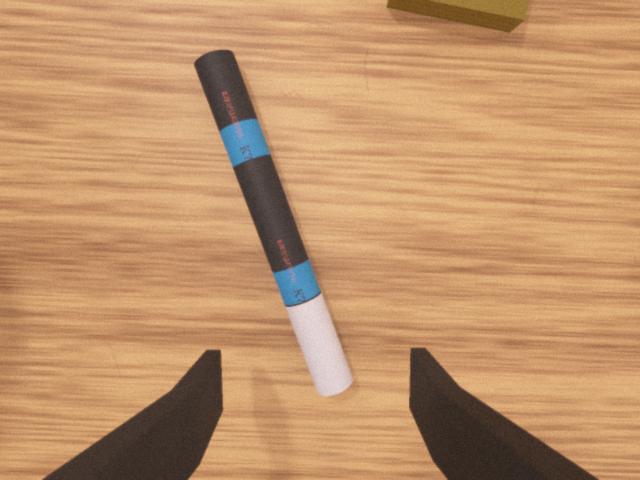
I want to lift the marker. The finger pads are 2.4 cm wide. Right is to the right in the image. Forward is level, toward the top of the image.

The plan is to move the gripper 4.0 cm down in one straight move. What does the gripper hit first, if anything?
The table

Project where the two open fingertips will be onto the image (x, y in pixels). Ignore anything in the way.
[243, 338] and [388, 337]
